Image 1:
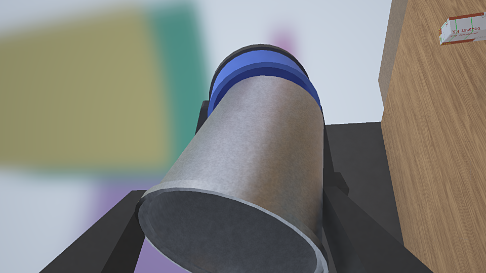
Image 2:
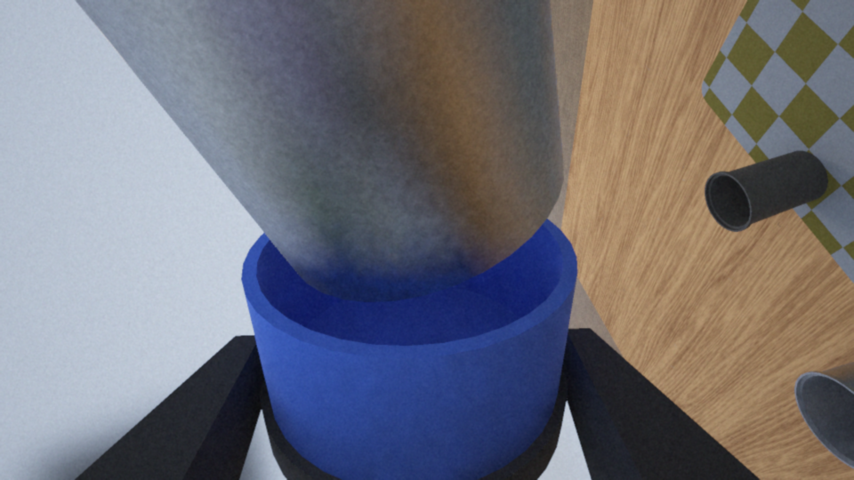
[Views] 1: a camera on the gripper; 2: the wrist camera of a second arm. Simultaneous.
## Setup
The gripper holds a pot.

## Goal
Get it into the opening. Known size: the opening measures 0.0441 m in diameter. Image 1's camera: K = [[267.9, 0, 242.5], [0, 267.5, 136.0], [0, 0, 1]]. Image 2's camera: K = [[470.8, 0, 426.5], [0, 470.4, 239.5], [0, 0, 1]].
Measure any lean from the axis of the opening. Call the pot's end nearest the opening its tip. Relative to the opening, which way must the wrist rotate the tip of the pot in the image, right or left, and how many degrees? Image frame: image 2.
Left, 17 degrees
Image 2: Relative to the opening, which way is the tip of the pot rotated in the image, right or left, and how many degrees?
Right, 17 degrees
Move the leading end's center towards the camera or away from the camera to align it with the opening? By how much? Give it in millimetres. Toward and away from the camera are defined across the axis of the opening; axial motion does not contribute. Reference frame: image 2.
2.0 mm towards
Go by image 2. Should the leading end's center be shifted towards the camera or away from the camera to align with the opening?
Towards
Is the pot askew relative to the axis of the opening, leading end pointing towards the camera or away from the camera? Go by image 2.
Away
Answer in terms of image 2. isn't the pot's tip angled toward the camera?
no
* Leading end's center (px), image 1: (269, 122)
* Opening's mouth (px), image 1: (264, 119)
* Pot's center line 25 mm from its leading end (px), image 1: (253, 168)
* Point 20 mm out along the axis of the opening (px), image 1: (269, 142)
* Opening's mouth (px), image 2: (410, 245)
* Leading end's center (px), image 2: (418, 191)
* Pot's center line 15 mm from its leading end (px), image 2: (380, 97)
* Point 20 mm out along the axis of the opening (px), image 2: (406, 110)
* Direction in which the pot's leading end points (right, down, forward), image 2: [0.30, 0.71, 0.63]
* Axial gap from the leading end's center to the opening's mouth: 8.0 mm
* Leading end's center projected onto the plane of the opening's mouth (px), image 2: (419, 239)
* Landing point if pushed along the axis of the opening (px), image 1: (267, 114)
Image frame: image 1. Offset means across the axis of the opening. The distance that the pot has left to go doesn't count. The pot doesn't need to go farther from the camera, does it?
Yes, it does.
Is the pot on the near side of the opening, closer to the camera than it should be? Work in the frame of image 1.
Yes
